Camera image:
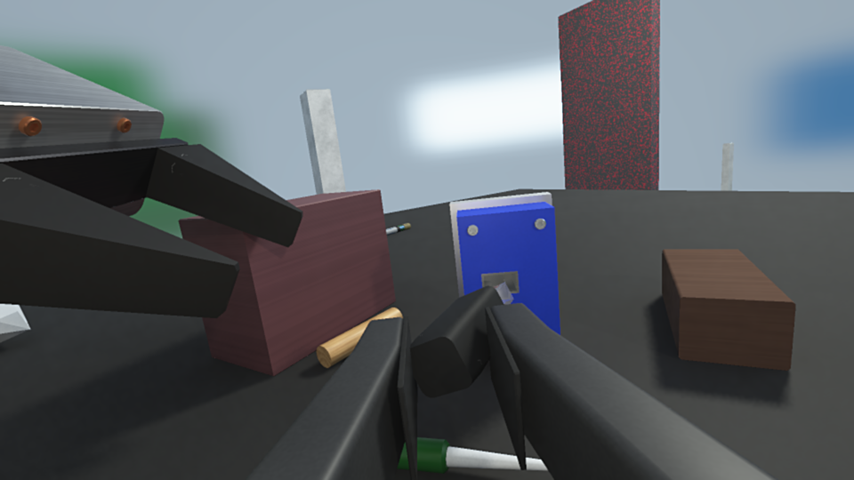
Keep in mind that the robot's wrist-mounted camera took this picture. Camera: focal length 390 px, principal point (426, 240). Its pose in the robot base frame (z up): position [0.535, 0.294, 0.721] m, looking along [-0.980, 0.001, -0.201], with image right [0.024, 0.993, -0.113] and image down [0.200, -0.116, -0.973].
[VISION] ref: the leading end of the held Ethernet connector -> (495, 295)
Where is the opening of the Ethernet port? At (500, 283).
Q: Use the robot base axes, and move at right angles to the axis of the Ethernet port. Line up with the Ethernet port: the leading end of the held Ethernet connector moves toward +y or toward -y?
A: +y
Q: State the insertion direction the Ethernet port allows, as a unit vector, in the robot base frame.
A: [-0.99, 0.12, 0.00]
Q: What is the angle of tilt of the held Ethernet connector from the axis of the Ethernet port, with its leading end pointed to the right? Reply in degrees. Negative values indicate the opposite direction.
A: 19.7
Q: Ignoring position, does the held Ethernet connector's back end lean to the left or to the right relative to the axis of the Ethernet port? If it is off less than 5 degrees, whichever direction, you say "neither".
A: left
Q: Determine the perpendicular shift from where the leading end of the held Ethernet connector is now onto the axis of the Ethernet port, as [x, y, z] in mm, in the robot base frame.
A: [0.3, 2.6, 1.5]
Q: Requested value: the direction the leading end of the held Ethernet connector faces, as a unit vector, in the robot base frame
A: [-0.89, 0.45, -0.02]
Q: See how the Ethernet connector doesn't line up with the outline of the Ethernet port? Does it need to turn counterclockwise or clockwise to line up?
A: clockwise
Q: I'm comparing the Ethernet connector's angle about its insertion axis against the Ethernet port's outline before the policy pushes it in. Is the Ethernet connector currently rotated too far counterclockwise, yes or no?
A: Yes.
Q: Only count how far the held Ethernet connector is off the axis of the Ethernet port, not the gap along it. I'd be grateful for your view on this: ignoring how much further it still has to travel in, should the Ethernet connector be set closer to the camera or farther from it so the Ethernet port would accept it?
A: closer
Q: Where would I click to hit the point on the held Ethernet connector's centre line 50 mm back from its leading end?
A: (440, 364)
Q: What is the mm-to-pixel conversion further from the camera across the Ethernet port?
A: 2.5
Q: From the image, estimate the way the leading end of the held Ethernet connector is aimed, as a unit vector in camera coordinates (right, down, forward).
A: [0.43, -0.21, 0.88]
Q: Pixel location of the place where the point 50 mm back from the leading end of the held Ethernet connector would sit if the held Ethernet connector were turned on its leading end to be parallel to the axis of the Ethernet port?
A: (512, 370)
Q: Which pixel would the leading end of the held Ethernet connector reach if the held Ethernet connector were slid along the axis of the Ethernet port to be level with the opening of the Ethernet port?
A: (493, 287)
